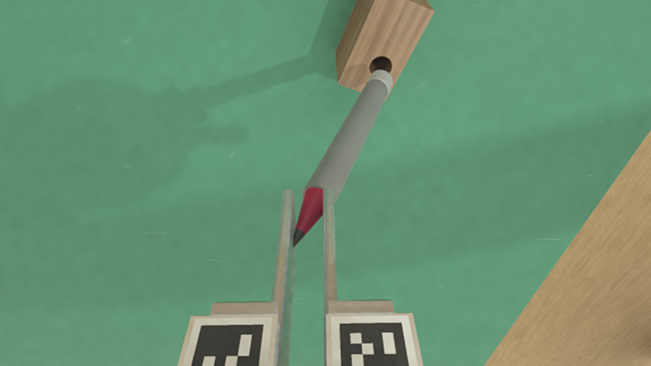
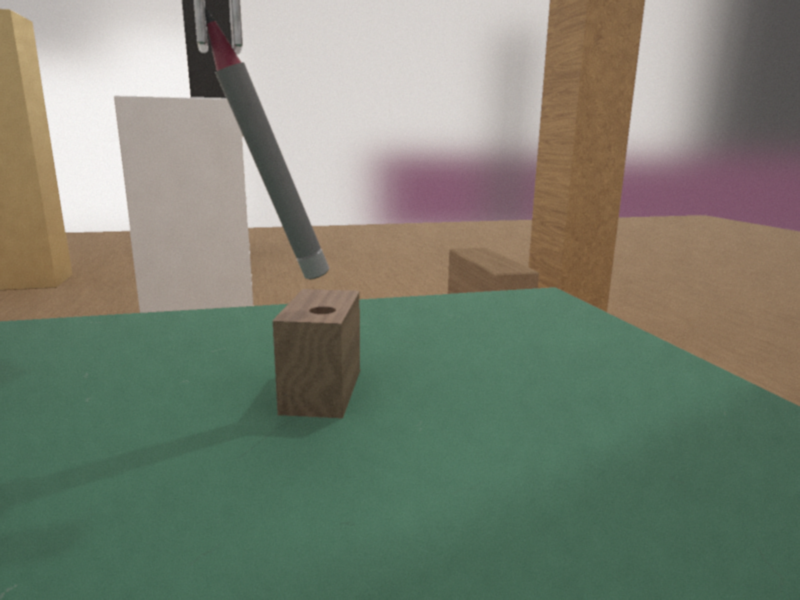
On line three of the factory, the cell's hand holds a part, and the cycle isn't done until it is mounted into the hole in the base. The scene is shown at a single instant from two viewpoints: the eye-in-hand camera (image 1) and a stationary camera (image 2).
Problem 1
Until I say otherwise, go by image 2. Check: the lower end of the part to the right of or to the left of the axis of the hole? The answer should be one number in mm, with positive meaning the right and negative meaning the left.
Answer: -1.5

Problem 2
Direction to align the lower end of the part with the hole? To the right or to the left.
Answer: Right

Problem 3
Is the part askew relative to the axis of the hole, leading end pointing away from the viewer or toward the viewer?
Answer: Away

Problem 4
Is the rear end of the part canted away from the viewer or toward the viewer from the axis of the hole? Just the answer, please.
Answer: Toward

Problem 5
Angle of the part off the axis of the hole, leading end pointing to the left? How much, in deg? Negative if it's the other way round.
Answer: -20

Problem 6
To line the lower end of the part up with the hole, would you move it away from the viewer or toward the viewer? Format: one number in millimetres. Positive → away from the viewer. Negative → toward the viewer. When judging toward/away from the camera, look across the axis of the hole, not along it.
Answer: -0.4
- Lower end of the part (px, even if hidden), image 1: x=381, y=80
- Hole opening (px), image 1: x=380, y=67
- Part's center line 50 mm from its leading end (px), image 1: x=349, y=140
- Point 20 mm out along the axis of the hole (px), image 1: x=386, y=86
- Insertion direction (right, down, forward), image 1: [-0.01, -0.66, 0.75]
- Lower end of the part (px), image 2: x=317, y=274
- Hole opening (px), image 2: x=322, y=310
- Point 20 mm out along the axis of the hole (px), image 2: x=321, y=263
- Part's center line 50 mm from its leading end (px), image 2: x=267, y=156
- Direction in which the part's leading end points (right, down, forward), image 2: [0.32, 0.87, 0.38]
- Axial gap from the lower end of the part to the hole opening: 15.2 mm
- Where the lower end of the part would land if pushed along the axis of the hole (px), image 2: x=318, y=310
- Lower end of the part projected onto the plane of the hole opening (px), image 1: x=378, y=66

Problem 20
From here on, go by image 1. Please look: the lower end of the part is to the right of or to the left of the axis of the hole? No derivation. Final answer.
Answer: Left

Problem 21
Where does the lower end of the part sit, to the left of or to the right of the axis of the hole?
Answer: Left

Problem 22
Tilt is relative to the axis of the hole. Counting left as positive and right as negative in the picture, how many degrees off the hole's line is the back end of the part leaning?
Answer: 20°

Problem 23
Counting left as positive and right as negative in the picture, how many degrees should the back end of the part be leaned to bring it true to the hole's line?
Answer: -20°
